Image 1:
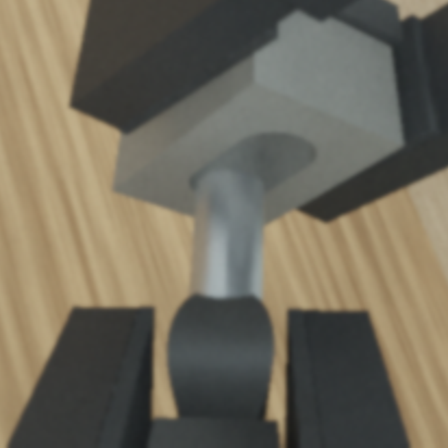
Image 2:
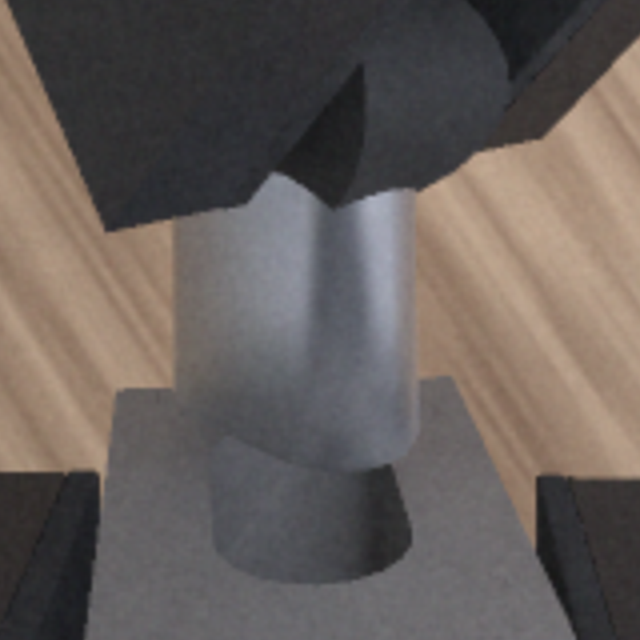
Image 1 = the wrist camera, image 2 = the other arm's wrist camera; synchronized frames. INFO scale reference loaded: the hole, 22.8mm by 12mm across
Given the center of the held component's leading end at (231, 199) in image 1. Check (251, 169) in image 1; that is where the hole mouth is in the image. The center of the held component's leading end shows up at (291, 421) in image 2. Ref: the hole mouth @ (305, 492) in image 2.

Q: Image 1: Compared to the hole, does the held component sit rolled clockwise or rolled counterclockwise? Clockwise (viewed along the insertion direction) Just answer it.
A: Counterclockwise
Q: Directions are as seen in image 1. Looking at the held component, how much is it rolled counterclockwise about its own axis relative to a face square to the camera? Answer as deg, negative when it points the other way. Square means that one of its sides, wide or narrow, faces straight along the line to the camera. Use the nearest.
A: 1
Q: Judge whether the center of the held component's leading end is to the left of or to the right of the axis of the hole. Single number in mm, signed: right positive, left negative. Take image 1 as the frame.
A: -2.8
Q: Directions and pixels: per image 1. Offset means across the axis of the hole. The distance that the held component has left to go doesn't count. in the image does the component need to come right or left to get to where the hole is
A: right
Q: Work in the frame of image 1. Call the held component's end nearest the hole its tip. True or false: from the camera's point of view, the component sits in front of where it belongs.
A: False
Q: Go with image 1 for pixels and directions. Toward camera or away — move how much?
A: 5.0 mm toward the camera.
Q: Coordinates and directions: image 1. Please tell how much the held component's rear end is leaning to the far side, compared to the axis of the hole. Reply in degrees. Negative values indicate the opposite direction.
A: 2
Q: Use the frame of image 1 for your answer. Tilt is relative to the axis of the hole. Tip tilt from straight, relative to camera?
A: 2° toward the camera.
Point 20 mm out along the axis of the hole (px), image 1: (248, 314)
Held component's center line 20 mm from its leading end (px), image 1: (223, 348)
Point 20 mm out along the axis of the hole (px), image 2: (307, 177)
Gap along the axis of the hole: 2.2 mm
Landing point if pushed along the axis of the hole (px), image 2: (291, 453)
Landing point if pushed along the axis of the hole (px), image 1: (231, 185)
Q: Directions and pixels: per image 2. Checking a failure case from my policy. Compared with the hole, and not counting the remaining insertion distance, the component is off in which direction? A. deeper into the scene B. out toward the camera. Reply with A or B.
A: A
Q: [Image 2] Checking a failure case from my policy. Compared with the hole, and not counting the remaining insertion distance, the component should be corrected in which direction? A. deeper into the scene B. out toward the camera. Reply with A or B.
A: B
